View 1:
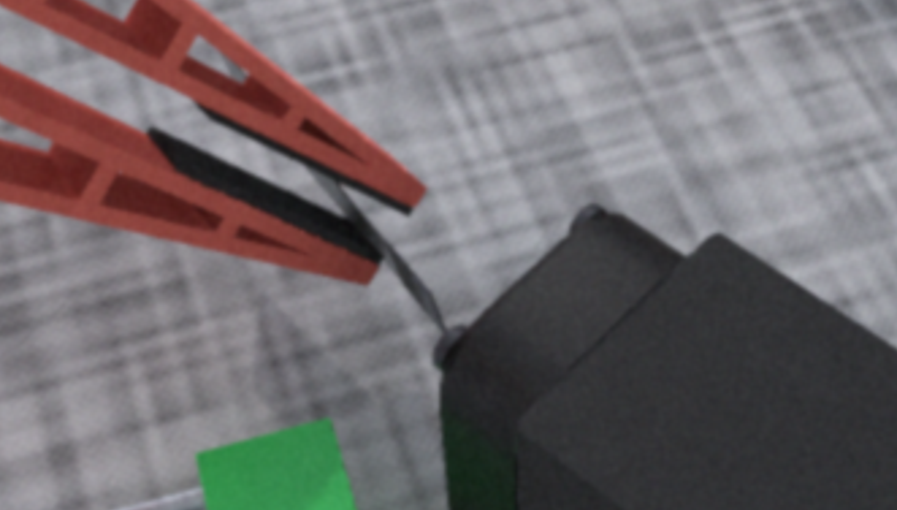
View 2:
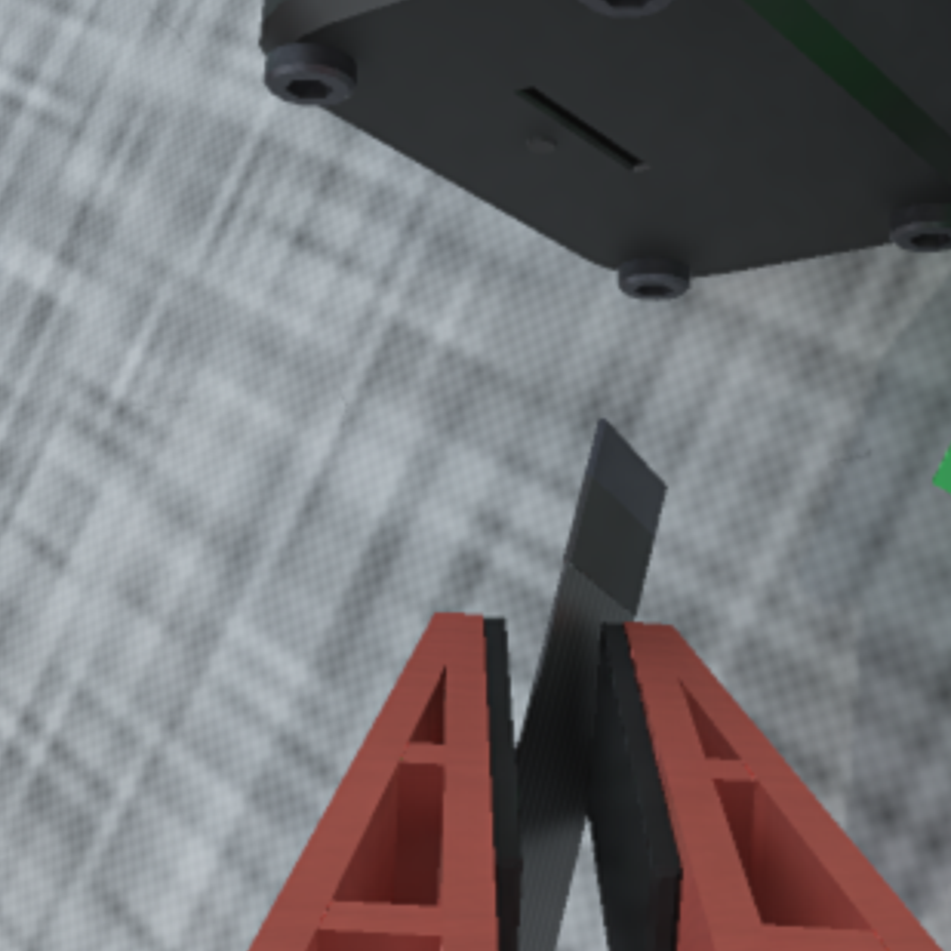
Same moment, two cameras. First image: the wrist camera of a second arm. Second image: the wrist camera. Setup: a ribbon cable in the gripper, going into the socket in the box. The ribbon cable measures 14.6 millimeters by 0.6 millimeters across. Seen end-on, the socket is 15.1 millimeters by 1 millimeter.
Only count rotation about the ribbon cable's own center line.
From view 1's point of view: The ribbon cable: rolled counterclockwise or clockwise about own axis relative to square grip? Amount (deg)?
Clockwise, 24°
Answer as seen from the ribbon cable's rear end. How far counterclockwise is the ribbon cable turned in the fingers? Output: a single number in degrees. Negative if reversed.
24
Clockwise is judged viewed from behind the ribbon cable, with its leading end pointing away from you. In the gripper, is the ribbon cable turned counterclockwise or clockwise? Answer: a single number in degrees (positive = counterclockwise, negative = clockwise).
24
